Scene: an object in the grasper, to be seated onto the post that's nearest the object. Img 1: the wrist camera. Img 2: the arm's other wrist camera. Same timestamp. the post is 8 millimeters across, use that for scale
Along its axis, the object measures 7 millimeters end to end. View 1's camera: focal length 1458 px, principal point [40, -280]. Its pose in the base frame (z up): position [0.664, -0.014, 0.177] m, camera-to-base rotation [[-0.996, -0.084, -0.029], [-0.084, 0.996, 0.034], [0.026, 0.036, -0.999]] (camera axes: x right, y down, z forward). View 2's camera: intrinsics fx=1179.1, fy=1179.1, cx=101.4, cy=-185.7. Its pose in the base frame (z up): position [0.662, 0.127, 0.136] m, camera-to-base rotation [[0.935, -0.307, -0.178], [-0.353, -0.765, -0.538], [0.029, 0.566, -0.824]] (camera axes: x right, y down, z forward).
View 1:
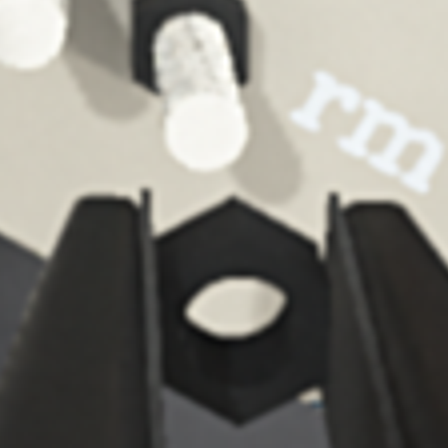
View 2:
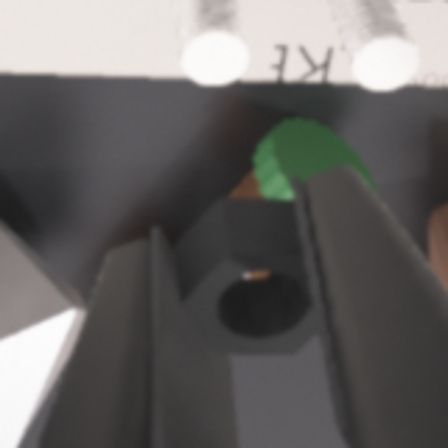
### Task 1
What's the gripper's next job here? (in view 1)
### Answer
It's lined up and straight, so slide it straight on.
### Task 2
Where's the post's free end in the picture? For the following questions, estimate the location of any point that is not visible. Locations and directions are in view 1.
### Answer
[205, 133]
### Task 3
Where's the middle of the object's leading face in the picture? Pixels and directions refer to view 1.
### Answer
[231, 283]
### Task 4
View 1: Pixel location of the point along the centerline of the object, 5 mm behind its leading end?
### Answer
[238, 319]
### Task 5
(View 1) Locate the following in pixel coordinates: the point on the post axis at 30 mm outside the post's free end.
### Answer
[235, 304]
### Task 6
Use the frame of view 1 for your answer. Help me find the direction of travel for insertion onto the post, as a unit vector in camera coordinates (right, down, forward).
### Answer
[0.04, -0.15, 0.99]
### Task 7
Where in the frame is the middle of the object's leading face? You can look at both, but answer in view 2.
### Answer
[251, 245]
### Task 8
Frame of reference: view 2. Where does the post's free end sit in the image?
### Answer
[215, 59]
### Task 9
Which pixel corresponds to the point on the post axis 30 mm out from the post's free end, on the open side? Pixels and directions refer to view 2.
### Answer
[256, 269]
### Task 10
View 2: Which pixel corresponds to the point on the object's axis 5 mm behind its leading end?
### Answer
[259, 289]
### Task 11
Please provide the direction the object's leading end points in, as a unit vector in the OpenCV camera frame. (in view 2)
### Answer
[-0.04, -0.46, 0.89]
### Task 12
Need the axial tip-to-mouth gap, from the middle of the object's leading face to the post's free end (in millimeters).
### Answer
27 mm
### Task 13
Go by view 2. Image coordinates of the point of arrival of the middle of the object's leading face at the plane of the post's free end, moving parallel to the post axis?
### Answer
[215, 59]
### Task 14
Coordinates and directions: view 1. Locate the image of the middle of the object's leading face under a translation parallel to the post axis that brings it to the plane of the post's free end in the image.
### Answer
[205, 132]
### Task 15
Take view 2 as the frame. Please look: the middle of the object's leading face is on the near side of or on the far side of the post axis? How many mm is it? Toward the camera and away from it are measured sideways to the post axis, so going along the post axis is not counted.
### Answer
0 mm
